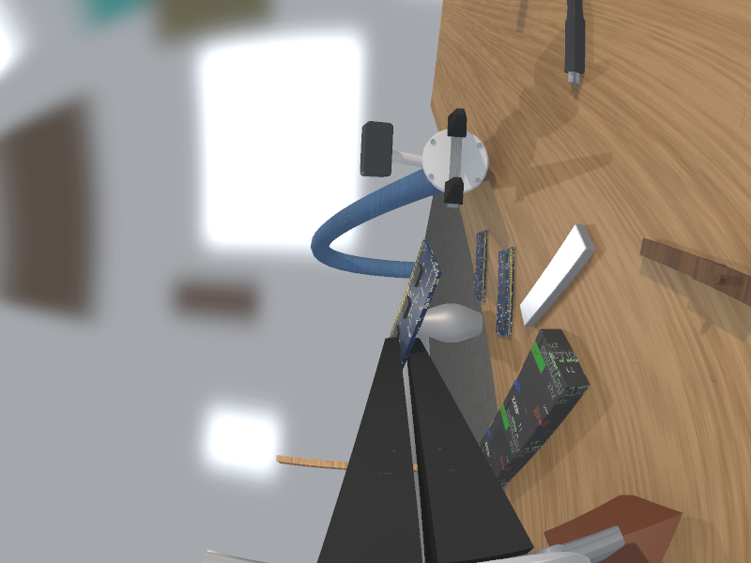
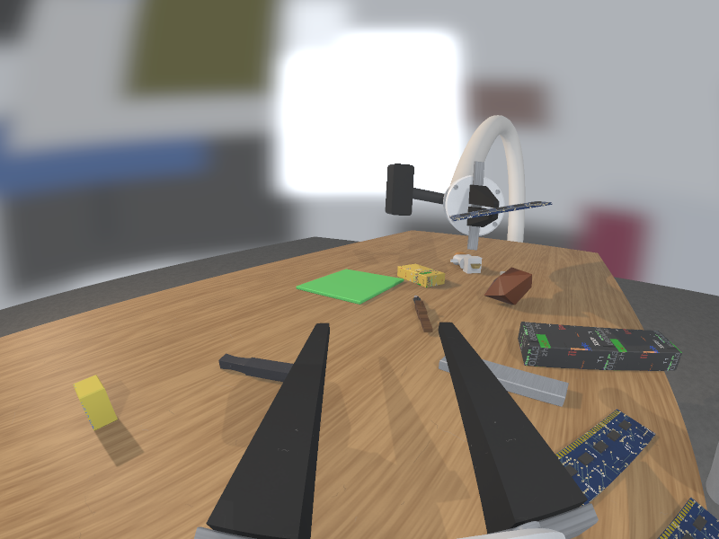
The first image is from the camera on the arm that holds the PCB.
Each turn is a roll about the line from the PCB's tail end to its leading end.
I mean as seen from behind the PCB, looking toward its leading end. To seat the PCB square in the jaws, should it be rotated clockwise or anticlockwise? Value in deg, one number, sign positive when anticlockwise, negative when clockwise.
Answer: 15
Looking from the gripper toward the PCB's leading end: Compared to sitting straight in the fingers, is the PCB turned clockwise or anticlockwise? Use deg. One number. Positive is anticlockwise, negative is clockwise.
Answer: -15
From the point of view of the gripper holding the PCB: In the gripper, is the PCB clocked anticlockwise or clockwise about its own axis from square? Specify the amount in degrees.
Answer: Clockwise, 15°
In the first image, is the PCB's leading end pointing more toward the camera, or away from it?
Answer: Away
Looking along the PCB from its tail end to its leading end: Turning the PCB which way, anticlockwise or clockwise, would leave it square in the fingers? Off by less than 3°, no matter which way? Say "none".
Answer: Anticlockwise
